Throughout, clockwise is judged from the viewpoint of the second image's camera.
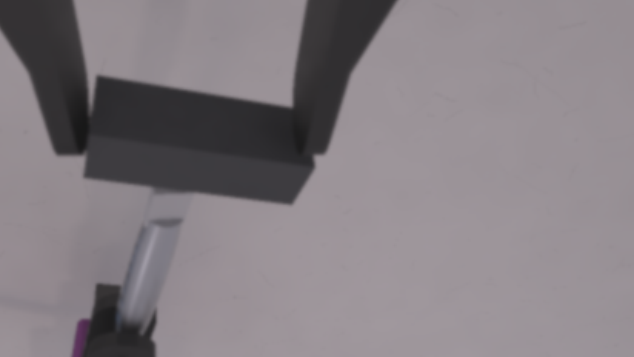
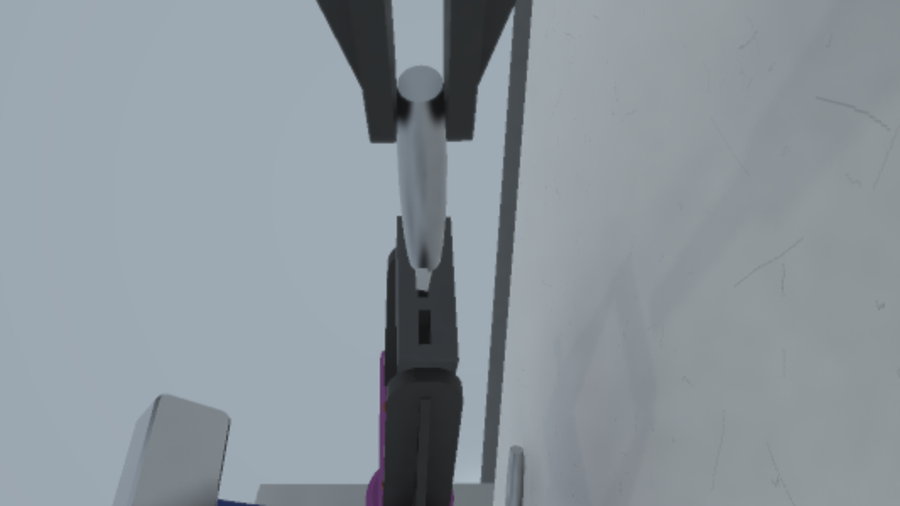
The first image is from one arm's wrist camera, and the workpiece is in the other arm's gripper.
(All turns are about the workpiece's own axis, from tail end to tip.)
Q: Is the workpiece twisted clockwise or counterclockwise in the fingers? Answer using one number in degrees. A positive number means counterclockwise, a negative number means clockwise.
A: -12.0
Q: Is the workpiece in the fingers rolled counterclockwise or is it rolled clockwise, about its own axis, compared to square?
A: clockwise
